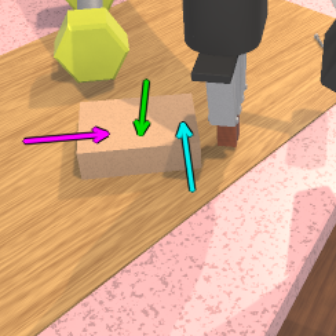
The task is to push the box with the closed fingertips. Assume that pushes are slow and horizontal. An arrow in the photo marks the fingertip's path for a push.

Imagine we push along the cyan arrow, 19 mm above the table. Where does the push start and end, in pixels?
From (192, 189) to (182, 124)

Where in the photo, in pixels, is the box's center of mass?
(139, 134)

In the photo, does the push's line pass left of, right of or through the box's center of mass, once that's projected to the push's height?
Right of it

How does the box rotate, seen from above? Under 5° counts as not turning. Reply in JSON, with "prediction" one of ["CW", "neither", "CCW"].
{"prediction": "CCW"}
